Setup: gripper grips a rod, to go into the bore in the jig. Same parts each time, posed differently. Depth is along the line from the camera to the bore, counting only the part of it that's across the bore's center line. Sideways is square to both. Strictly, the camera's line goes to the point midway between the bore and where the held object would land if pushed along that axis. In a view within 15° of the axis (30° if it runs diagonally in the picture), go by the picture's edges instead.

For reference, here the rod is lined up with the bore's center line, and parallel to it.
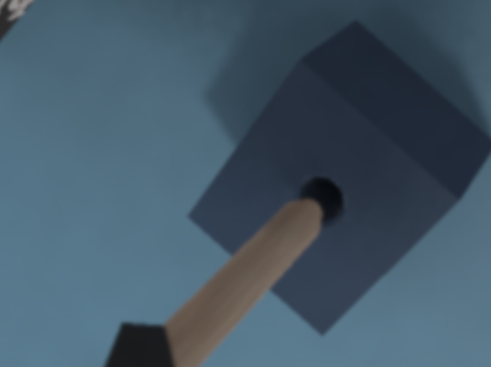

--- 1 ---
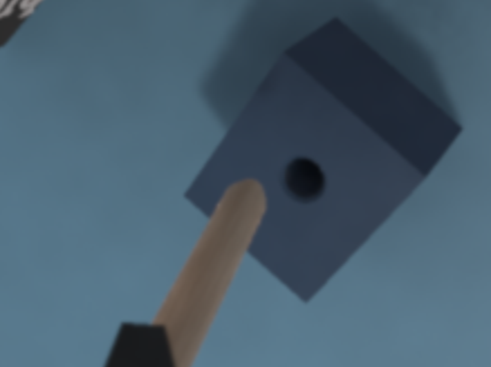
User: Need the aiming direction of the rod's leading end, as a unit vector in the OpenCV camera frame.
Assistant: [0.28, -0.59, 0.76]

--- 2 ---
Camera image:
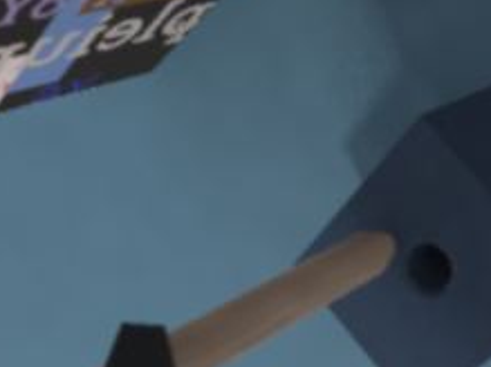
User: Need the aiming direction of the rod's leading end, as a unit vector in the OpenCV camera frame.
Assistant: [0.69, -0.40, 0.61]

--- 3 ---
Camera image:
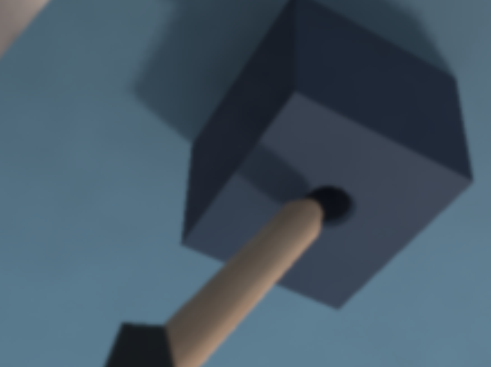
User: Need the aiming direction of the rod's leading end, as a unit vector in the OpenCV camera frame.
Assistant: [0.46, -0.52, 0.72]

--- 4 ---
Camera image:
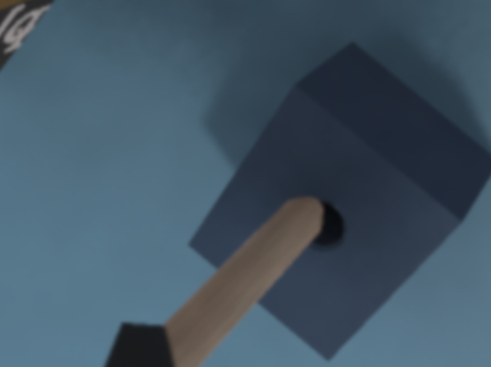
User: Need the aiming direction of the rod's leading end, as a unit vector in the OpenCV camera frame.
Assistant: [0.47, -0.52, 0.71]

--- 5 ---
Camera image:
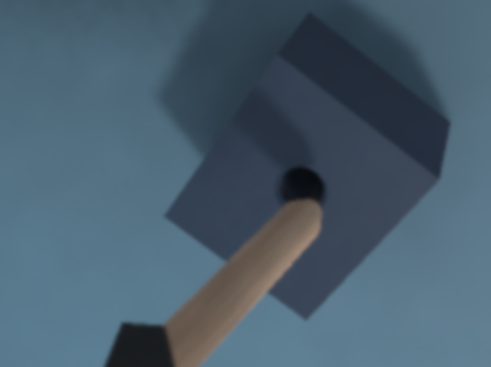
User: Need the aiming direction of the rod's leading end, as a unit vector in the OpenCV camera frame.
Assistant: [0.46, -0.52, 0.72]

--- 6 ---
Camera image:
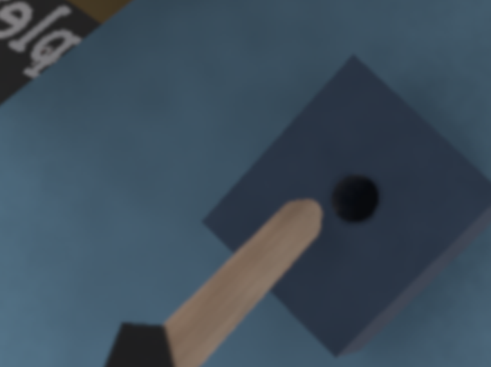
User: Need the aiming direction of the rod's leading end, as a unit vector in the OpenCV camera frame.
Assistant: [0.46, -0.52, 0.72]
